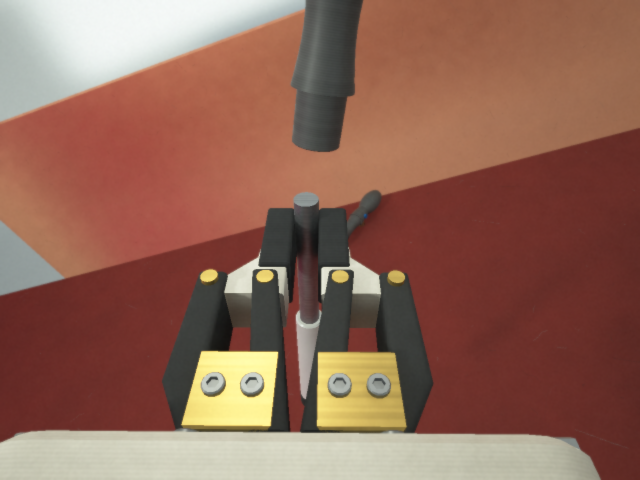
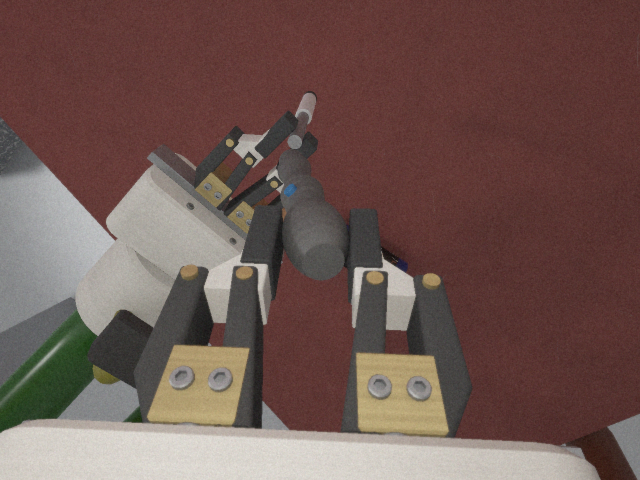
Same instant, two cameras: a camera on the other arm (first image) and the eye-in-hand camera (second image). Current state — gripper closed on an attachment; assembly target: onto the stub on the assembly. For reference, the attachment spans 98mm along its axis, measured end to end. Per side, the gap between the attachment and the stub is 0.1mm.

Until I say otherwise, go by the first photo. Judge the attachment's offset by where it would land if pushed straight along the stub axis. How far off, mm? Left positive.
-3 mm
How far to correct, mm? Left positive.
3 mm
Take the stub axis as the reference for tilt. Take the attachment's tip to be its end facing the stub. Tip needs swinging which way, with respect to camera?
Away from the camera.
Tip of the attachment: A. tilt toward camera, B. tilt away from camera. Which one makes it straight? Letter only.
B
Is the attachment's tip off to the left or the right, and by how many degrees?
The left, 7.9°
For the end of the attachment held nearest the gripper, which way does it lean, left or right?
right
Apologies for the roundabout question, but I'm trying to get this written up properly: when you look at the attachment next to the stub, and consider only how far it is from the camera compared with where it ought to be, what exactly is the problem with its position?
It's too close to the camera
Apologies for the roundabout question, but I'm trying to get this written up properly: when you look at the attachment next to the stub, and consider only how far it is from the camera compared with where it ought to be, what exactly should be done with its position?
Move it farther from the camera
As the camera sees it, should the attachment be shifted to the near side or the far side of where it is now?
the far side
